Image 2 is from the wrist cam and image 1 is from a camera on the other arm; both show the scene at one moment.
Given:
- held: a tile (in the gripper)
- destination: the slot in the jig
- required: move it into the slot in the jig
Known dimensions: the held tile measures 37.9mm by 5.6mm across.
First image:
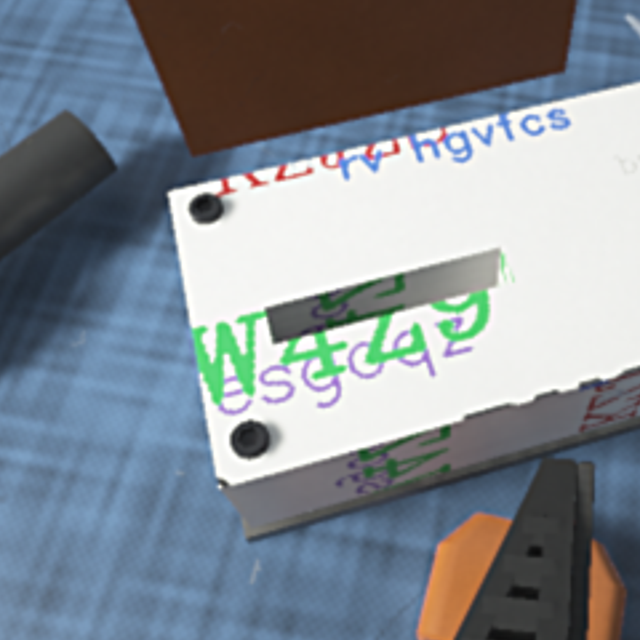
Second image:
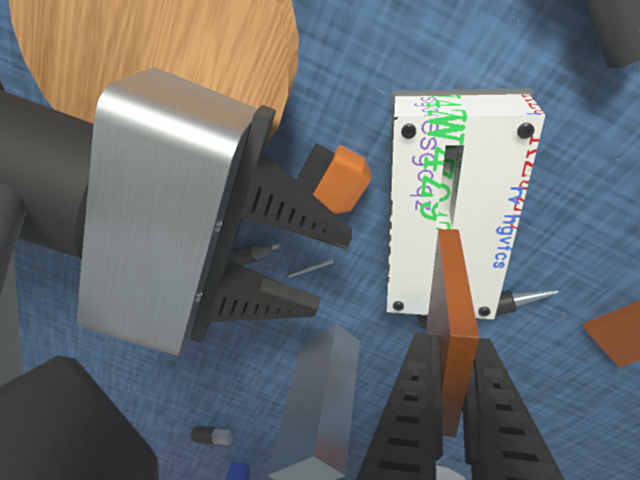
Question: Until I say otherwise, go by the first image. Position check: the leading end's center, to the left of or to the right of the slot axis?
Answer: Right
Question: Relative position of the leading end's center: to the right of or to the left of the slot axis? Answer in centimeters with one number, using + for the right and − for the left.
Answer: 0.1
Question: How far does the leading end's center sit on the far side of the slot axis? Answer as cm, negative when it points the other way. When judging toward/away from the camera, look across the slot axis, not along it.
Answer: -0.7
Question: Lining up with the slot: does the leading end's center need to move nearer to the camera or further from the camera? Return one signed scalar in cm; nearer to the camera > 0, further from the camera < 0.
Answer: -0.7
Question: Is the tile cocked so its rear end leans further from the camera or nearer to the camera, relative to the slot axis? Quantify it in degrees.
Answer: 0 degrees
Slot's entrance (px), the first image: (390, 294)
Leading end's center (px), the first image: (377, 94)
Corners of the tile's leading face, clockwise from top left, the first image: (184, 114), (546, 34), (565, 73), (192, 158)
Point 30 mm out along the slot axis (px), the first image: (377, 186)
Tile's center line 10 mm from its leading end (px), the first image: (369, 20)
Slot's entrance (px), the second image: (449, 190)
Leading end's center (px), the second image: (441, 280)
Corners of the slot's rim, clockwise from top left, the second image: (445, 145), (464, 145), (452, 230), (435, 229)
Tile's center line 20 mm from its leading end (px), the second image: (446, 329)
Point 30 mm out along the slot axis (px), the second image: (456, 232)
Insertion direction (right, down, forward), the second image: [0.16, -0.58, 0.80]
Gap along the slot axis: 5.6 cm
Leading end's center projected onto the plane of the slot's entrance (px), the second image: (431, 190)
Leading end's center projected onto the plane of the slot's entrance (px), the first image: (402, 332)
